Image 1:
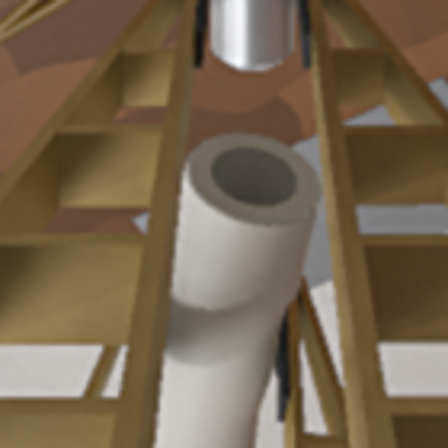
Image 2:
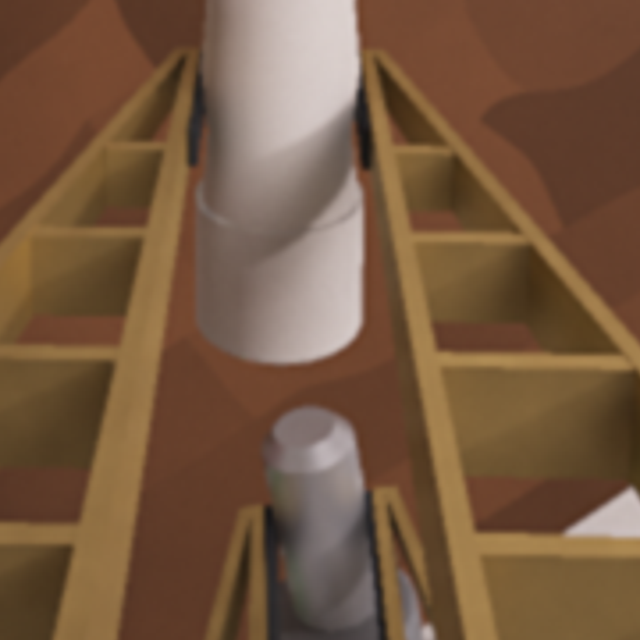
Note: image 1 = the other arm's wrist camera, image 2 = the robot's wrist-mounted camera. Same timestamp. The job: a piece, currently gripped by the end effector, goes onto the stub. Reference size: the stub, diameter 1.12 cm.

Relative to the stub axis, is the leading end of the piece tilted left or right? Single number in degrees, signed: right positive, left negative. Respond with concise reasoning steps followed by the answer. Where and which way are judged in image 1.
Leading end at (254, 175)
30 mm back along its center line: (215, 350)
If it were straight, that would be at (254, 353)
The difference has a component of 38.2 px left
At about 6.99 px/mm, that's 38.2 / 6.99 = 5.5 mm
Its tail end leans asin(5.5 / 30) = 11° that way, so its leading end points right
Final answer: +11
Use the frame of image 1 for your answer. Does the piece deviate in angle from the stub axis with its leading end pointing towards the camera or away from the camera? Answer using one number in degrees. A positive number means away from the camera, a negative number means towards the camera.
0
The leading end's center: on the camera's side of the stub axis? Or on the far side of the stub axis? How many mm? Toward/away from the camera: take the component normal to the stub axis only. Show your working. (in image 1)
Image 1: leading end at (254, 175), stub at (252, 55)
Image 2: leading end at (278, 316), stub at (304, 427)
Let g be the gap along the axis, d the offset away from image 1's camera, and s the offset to the right in image 1
s ≈ 0.2 mm
In image 1 it looks 15.7 mm out along the axis: 0.85 g - 0.53 d = 15.7
In image 2 it looks 11.7 mm out along the axis: 0.82 g + 0.57 d + 0.06 s = 11.7
Solving: g = 16.5 mm, d = -3.2 mm
Final answer: camera's side, 3.2 mm
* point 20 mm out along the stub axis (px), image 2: (274, 274)
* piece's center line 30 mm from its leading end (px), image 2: (280, 66)
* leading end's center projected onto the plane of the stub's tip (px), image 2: (303, 445)
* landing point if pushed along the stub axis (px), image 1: (254, 68)
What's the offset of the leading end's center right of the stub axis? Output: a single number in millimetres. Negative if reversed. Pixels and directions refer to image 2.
-0.5
